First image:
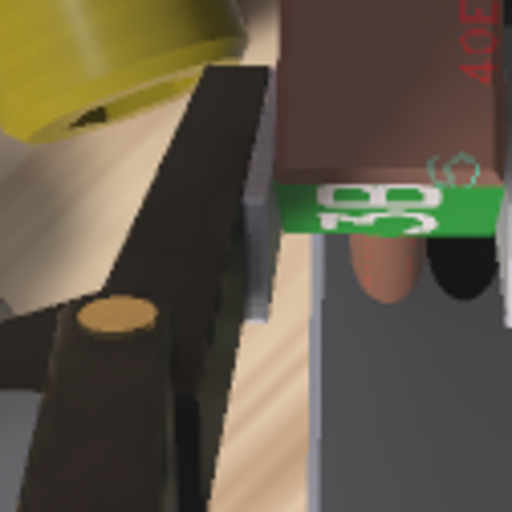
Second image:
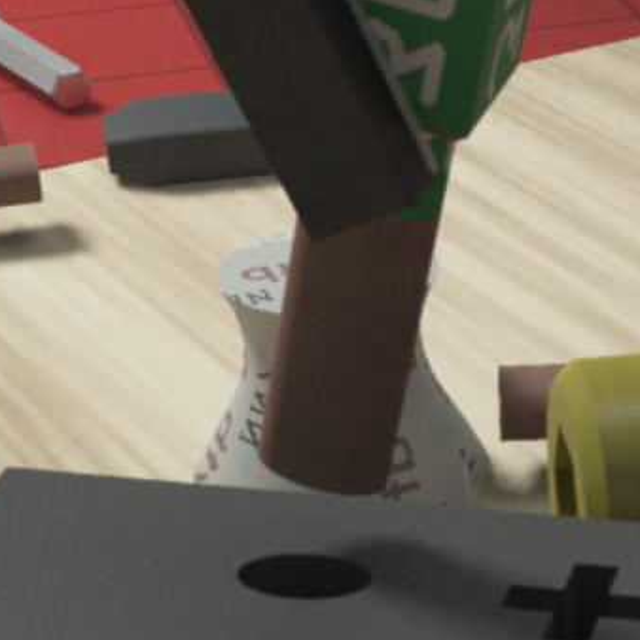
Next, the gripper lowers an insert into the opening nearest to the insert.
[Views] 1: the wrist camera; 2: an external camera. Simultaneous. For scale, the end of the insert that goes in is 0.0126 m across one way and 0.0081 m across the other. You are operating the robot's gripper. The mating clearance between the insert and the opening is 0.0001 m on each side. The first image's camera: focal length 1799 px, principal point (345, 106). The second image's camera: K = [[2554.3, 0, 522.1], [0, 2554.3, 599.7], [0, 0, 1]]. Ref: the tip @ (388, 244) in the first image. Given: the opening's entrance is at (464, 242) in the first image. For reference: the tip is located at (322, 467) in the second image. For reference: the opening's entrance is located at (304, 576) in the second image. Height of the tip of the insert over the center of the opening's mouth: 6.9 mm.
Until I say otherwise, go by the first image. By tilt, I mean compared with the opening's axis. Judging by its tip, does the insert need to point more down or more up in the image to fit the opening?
up
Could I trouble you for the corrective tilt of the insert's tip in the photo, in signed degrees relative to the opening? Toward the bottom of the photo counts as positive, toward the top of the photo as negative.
-13°
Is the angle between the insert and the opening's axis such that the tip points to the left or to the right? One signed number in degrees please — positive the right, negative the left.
-1
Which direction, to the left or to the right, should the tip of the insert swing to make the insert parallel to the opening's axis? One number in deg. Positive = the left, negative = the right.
-1
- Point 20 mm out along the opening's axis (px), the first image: (470, 241)
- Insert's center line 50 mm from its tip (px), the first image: (390, 96)
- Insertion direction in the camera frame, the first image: [0.03, 0.08, 1.00]
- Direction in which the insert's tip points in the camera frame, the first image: [0.02, 0.31, 0.95]
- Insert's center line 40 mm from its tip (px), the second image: (395, 70)
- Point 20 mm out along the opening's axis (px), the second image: (288, 378)
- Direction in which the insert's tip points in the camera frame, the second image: [-0.20, 0.81, 0.55]
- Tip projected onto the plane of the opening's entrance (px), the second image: (327, 532)
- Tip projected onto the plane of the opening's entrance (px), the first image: (389, 244)
